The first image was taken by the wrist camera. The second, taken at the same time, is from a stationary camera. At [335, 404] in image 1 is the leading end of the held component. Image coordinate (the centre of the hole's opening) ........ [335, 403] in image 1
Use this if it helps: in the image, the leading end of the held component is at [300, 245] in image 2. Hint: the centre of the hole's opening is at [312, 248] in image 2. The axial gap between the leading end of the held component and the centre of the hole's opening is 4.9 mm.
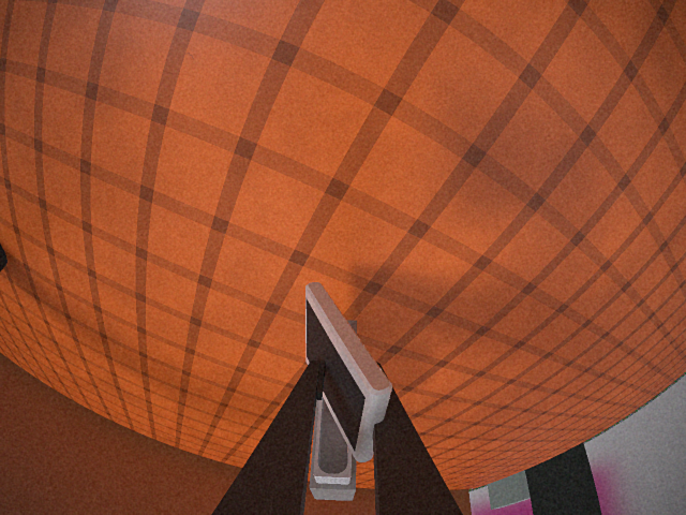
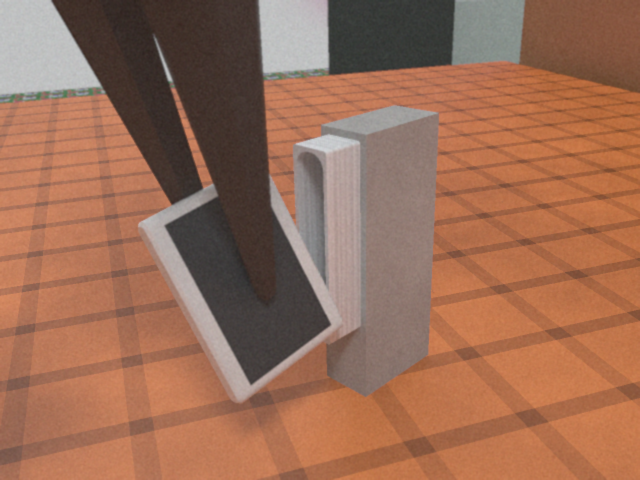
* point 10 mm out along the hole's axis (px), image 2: [288, 258]
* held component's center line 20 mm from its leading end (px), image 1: [337, 372]
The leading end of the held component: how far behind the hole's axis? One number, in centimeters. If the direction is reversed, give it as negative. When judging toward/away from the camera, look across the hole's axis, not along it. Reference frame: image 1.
-0.28
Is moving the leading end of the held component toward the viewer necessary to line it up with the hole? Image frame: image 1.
no
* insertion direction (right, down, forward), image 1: [-0.01, 0.78, 0.62]
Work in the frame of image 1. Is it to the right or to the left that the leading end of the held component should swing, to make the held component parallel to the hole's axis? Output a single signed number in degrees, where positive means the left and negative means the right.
-3
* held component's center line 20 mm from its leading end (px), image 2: [250, 277]
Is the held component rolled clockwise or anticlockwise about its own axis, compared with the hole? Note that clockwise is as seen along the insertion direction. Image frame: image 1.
anticlockwise
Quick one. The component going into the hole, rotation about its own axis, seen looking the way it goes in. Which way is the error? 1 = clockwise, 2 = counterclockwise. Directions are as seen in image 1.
2
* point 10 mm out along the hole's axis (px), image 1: [335, 393]
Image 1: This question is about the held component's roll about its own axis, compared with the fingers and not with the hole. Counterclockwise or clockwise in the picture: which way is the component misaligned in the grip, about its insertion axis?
counterclockwise
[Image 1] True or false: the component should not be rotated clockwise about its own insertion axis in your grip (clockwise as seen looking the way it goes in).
False
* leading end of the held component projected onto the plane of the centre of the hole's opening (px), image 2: [312, 240]
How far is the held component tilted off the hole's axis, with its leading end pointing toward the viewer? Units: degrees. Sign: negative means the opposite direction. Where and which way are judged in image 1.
11
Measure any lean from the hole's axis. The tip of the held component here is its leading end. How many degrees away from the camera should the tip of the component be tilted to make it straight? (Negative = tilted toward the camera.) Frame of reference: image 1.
11°
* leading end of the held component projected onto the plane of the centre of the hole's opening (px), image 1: [335, 409]
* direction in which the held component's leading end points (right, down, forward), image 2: [0.72, -0.46, 0.52]
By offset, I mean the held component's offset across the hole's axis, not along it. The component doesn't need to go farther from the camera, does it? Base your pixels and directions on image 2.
Yes, it does.
